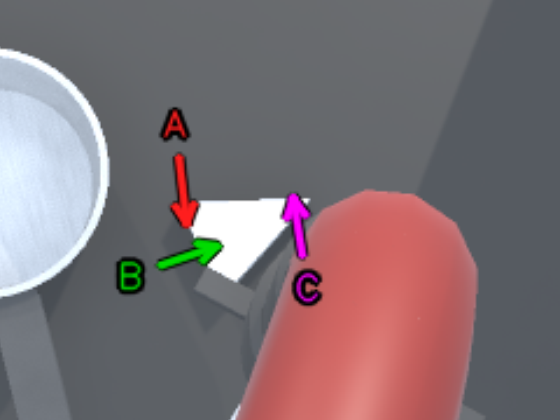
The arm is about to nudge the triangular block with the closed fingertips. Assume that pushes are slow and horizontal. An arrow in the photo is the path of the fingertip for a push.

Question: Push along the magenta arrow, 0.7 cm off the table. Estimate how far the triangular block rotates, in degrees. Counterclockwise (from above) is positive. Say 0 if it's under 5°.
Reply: 21
